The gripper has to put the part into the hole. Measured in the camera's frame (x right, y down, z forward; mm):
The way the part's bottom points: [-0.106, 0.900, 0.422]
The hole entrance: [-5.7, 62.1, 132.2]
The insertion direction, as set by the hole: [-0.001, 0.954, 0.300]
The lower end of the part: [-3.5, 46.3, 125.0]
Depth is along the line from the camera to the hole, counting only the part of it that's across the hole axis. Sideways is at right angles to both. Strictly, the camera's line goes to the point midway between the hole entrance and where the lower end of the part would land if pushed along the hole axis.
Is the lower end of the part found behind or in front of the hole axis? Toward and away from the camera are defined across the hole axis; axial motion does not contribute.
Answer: in front
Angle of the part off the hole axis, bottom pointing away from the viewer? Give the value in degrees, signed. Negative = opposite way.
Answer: 8
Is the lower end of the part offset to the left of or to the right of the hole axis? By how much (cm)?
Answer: right, 0.22 cm
